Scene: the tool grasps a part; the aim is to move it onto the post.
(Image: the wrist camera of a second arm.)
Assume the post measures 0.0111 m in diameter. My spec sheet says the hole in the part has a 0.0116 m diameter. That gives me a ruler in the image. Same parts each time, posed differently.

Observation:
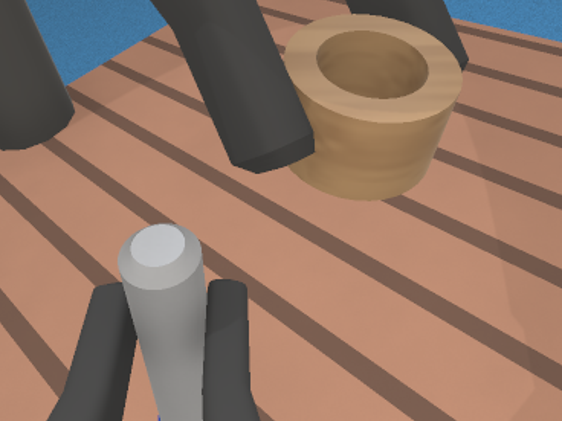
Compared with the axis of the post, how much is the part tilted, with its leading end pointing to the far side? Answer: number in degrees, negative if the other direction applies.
7
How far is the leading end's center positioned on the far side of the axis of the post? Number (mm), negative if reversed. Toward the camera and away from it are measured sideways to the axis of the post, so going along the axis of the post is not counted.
4.2
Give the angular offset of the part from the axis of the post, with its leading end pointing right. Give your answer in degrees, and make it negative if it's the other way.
-3
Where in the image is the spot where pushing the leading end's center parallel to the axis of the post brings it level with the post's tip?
[342, 217]

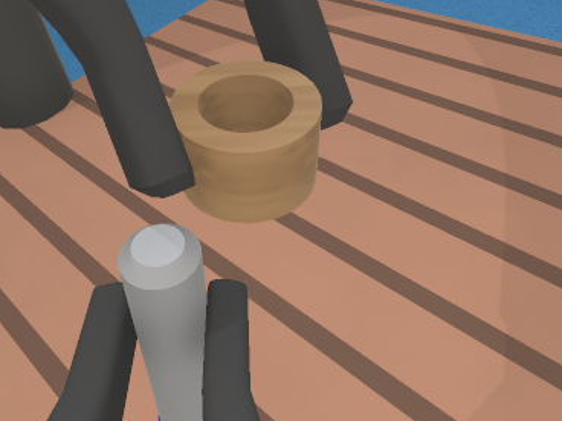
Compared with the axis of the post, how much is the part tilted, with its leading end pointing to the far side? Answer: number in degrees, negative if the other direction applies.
2
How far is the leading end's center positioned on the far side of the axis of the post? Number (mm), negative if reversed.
6.3
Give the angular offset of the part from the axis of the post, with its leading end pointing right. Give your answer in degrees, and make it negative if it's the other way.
1
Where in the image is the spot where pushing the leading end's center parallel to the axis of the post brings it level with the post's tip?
[248, 199]

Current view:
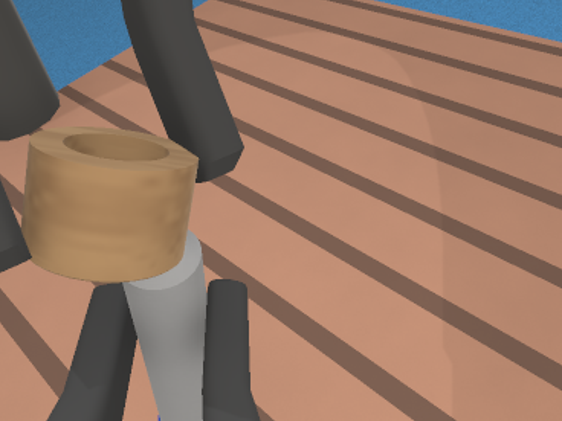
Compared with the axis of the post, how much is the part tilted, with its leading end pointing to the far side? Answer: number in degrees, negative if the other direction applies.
-23
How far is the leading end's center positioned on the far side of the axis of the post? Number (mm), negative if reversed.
-3.1
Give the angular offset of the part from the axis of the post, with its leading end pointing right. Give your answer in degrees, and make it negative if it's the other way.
-19
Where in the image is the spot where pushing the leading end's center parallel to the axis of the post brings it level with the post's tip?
[114, 277]
